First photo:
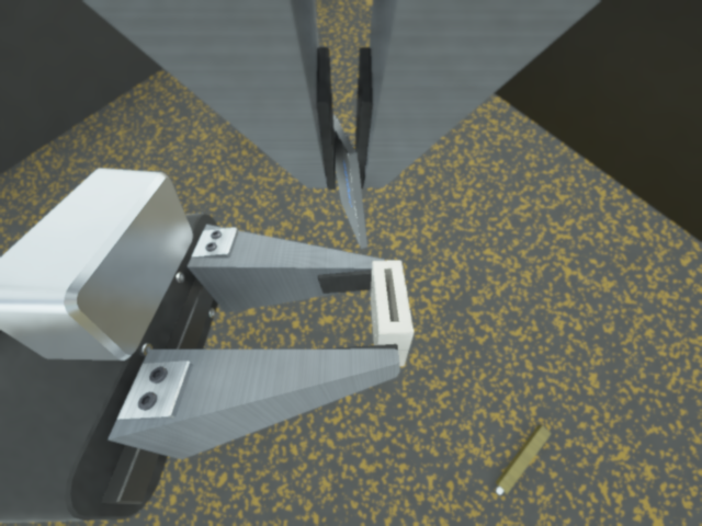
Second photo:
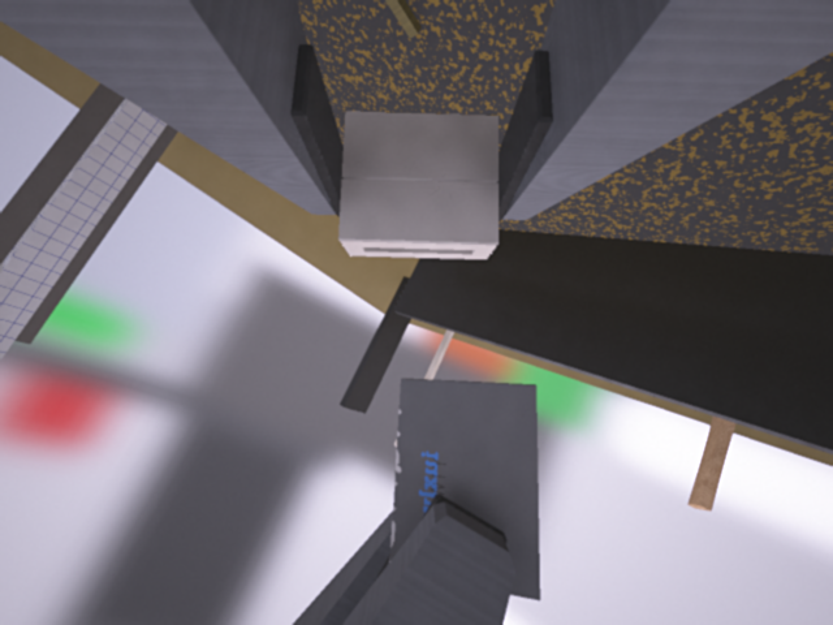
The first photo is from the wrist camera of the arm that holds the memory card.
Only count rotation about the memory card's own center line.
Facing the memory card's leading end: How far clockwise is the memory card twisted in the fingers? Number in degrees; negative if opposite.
15
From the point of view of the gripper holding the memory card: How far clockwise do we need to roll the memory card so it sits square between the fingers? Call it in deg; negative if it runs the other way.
15
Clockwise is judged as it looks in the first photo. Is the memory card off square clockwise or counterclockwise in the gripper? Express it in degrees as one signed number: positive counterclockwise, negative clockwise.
15
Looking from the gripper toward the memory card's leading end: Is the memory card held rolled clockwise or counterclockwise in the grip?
counterclockwise
